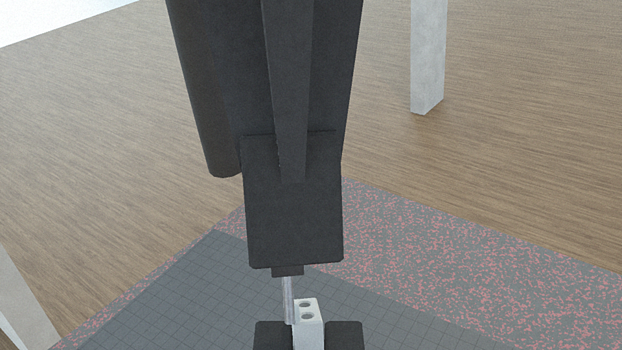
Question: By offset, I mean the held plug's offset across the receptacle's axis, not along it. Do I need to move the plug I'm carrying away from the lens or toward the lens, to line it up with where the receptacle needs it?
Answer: I need to move it away from the lens.
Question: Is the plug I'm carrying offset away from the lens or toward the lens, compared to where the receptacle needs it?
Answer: It's offset toward the lens.
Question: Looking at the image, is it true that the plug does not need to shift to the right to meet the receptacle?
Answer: No
